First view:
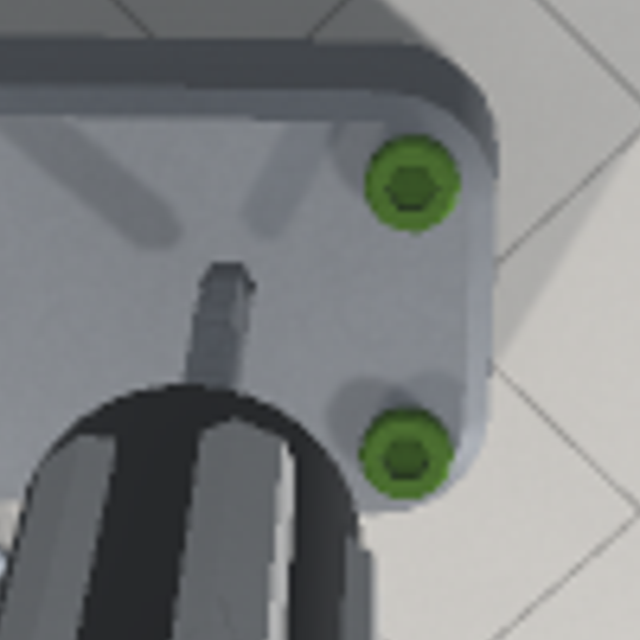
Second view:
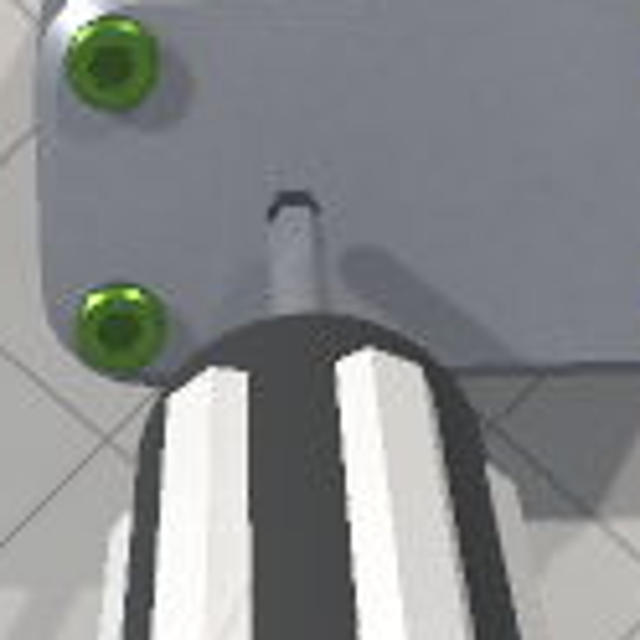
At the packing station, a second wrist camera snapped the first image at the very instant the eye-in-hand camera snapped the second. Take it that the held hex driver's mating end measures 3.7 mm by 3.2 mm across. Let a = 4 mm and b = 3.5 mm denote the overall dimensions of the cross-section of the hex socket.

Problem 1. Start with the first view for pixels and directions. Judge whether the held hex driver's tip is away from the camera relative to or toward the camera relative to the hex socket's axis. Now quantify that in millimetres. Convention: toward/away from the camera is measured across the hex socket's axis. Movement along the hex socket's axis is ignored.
0 mm
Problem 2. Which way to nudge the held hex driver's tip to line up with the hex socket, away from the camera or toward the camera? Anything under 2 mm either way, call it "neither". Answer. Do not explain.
neither
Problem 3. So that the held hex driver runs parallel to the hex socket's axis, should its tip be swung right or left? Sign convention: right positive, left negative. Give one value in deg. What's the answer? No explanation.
2
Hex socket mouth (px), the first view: [227, 286]
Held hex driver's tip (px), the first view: [223, 300]
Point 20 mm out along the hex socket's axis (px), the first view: [199, 388]
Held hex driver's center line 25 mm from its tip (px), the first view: [204, 434]
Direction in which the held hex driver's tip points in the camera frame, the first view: [0.07, -0.39, 0.92]
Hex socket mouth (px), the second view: [294, 214]
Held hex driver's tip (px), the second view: [296, 228]
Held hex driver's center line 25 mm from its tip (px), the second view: [304, 361]
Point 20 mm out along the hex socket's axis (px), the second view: [313, 314]
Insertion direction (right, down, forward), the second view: [0.02, -0.39, 0.92]
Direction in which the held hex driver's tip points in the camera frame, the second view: [0.06, -0.39, 0.92]
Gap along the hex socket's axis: 3 mm
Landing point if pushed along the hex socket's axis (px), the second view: [293, 214]
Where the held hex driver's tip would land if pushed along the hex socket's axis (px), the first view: [227, 286]
